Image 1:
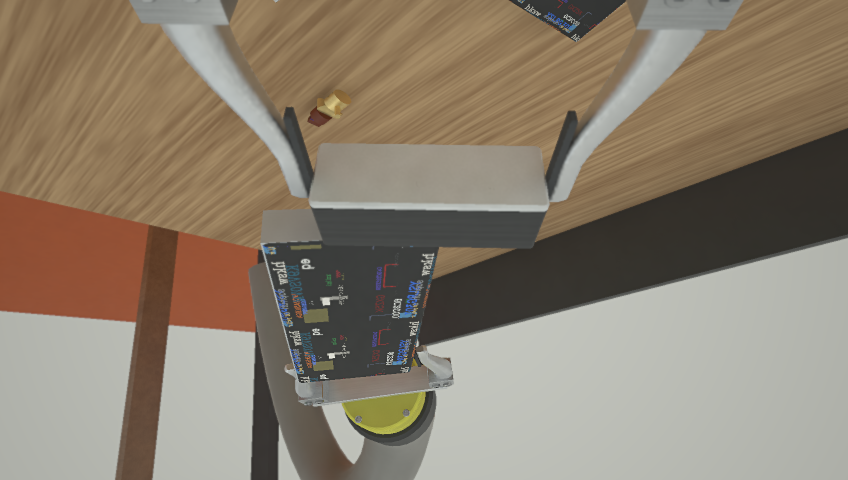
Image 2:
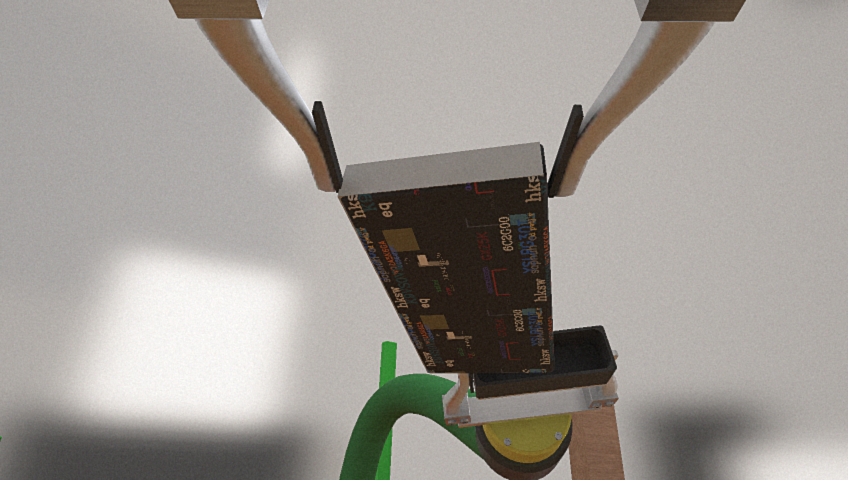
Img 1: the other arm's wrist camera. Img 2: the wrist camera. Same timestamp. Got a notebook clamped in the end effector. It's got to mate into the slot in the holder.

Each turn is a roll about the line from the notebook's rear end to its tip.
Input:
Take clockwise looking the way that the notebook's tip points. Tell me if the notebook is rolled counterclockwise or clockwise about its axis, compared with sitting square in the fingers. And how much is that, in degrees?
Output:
clockwise, 2 deg
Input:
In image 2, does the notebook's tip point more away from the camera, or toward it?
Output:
away
